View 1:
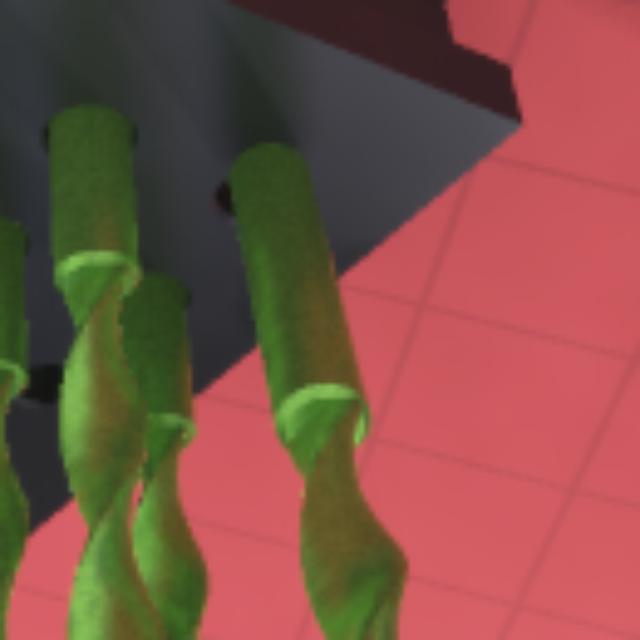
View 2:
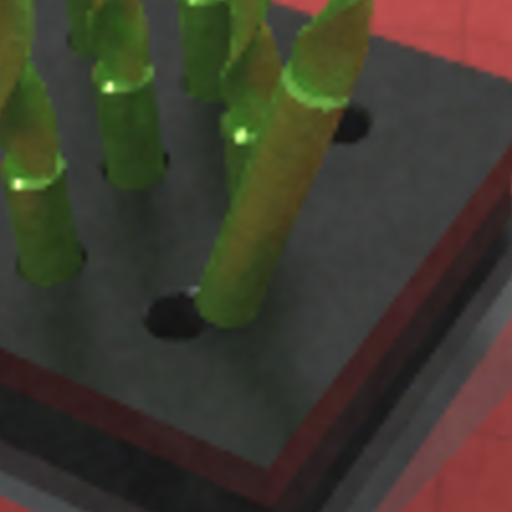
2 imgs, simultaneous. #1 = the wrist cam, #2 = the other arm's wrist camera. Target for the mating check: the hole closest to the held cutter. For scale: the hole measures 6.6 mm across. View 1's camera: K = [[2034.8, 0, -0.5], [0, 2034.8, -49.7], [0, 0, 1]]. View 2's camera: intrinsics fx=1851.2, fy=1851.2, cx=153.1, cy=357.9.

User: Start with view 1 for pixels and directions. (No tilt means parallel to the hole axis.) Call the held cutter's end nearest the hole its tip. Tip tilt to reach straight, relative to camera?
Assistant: 19° toward the camera.
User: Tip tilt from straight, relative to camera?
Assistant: 19° away from the camera.
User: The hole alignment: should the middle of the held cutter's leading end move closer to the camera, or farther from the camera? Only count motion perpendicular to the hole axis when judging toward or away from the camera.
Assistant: Farther
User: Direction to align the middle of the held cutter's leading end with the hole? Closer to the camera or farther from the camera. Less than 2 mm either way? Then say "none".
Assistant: Farther
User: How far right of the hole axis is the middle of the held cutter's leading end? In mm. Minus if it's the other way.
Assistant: 1.2
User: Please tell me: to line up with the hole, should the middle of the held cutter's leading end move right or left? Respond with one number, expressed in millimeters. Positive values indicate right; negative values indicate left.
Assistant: -1.2
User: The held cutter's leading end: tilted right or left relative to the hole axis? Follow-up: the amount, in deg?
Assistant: 3° left
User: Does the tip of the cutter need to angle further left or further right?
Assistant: Further right
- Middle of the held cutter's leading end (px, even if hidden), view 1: (268, 173)
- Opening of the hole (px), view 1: (257, 199)
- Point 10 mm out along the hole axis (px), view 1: (270, 303)
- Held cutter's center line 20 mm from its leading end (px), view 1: (302, 327)
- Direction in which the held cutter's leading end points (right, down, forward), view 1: [0.00, -0.44, 0.90]
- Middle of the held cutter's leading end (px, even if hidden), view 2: (223, 308)
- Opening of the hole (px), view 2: (178, 313)
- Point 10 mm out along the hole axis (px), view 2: (169, 243)
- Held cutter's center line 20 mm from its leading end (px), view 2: (282, 166)
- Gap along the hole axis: 1.0 mm
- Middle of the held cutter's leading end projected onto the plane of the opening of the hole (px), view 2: (224, 314)
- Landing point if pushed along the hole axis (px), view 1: (267, 163)
